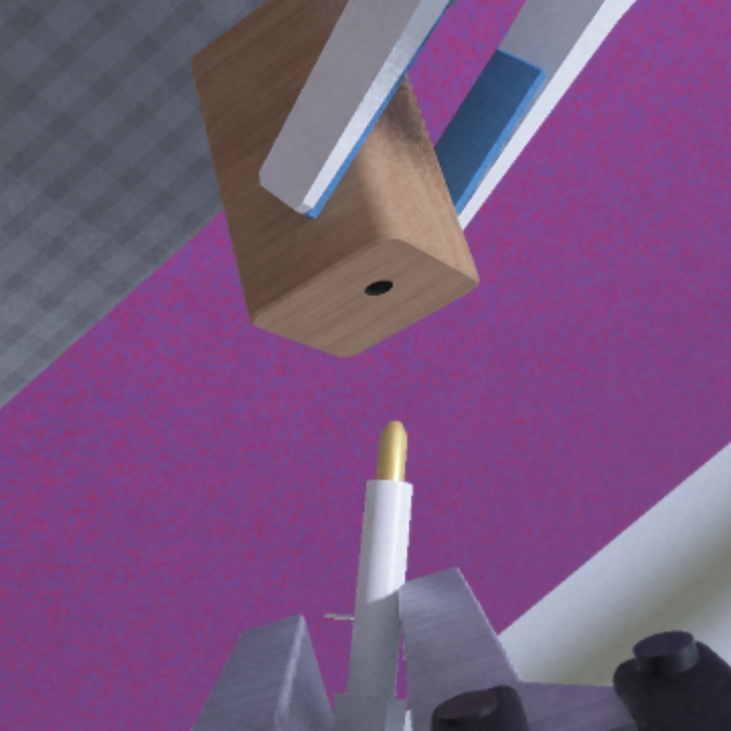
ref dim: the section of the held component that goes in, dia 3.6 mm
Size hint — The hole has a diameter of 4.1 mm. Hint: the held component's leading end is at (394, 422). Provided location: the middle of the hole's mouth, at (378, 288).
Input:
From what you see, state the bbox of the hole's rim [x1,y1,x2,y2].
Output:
[364, 280, 393, 295]
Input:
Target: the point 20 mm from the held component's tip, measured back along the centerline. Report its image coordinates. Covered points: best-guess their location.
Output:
(380, 582)
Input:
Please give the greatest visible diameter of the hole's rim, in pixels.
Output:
29
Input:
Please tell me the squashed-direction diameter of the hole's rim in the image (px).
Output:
14
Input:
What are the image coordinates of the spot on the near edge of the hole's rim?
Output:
(377, 281)
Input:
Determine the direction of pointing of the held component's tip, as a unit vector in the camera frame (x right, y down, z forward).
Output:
[0.09, -0.94, 0.34]
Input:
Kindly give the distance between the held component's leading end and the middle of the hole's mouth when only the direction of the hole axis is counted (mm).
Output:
19.5
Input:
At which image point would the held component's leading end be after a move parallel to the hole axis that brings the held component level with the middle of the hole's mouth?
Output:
(357, 293)
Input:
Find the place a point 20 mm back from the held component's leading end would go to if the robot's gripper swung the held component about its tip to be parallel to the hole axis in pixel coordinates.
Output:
(438, 573)
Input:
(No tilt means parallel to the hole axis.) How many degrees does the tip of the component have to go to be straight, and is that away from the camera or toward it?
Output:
6.8°, away from the camera
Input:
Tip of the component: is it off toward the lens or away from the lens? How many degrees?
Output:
Toward the lens, 6.8°
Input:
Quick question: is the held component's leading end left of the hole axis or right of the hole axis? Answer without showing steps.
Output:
Left
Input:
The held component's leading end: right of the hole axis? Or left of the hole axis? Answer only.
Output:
Left
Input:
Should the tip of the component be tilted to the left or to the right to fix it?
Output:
The tip should be tilted to the left.
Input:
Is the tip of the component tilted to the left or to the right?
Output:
The tip is tilted to the right.
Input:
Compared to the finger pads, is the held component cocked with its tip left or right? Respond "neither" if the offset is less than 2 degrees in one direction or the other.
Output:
Right
